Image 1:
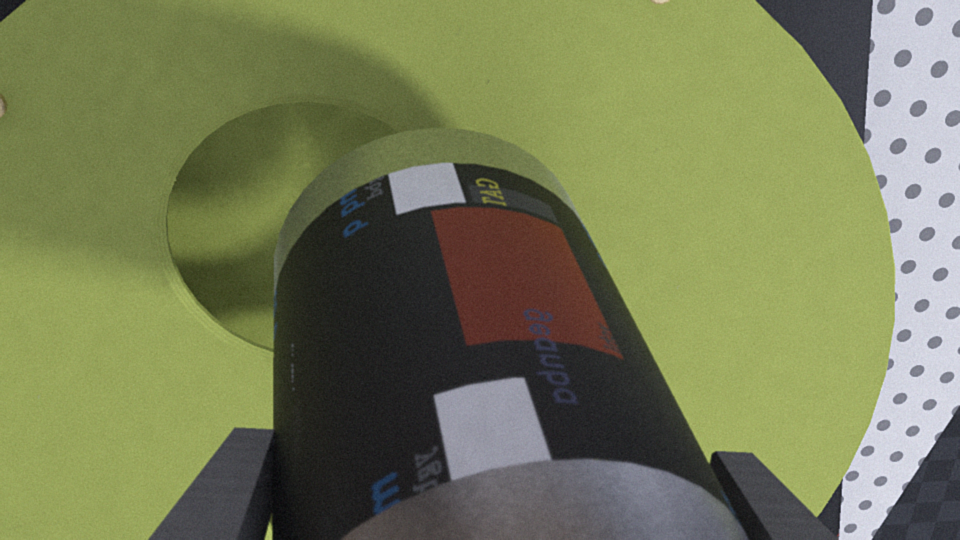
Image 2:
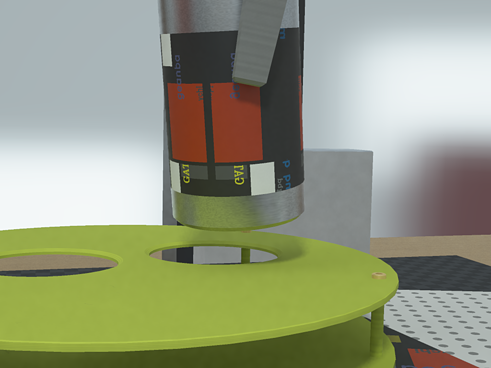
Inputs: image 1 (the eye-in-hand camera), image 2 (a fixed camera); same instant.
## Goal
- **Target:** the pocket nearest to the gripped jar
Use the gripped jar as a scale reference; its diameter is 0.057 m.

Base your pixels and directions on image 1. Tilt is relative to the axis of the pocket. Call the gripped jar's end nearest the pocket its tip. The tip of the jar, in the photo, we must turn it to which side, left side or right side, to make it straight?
right

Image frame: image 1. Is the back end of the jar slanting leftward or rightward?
It slants rightward.

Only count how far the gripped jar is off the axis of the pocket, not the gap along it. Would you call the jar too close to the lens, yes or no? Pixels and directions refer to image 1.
Yes

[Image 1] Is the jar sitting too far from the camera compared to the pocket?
No

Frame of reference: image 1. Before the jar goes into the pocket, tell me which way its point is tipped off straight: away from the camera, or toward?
Toward

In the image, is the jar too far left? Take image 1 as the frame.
No
